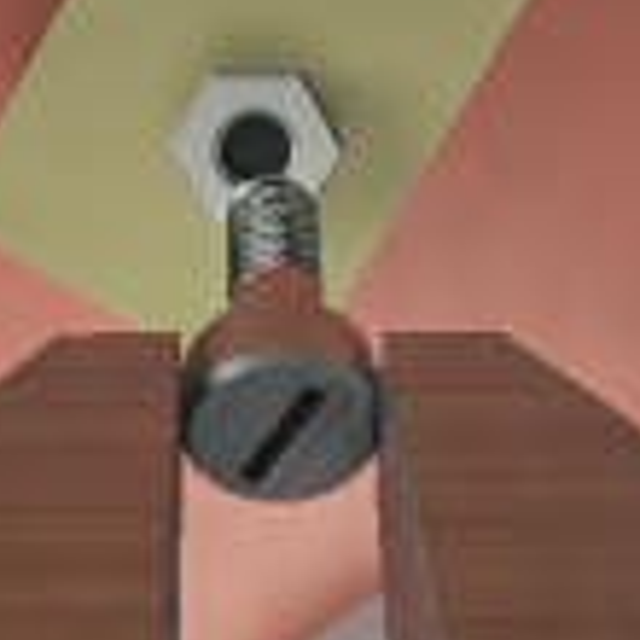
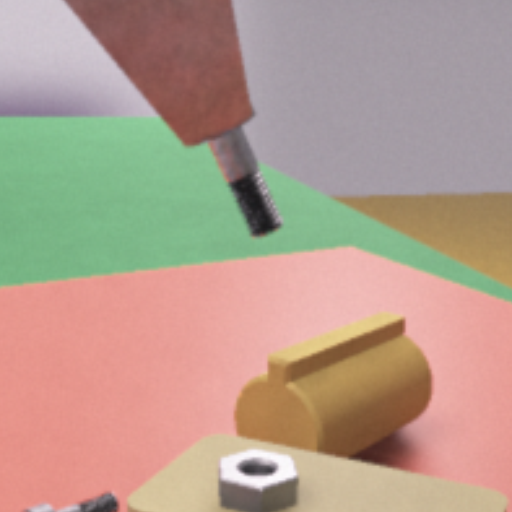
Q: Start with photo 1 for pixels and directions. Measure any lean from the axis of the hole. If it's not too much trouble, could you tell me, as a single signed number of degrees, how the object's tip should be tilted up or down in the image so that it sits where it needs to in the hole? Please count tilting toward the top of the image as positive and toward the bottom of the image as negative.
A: -26°

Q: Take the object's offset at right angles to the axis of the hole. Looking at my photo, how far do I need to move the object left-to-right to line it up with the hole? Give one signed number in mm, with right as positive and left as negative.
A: -2.9 mm

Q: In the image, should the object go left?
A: Yes

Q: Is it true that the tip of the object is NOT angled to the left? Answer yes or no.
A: no

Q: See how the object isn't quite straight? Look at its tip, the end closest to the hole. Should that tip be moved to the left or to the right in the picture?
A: Right
